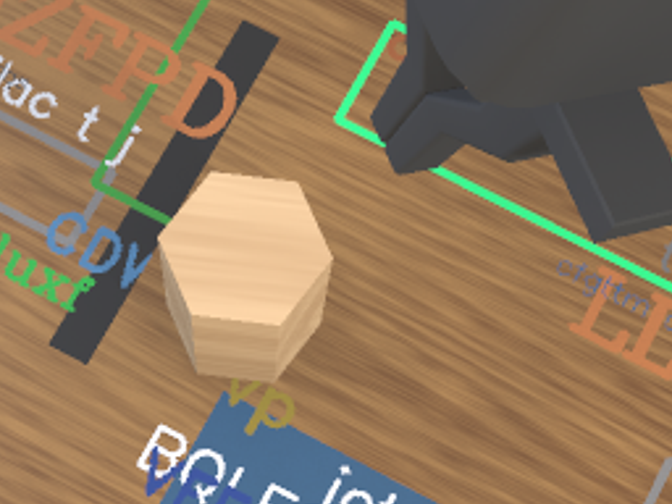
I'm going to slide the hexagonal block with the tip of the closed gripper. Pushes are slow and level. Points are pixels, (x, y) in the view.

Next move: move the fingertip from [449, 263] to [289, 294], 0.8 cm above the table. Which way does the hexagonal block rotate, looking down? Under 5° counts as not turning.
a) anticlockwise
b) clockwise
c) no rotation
c
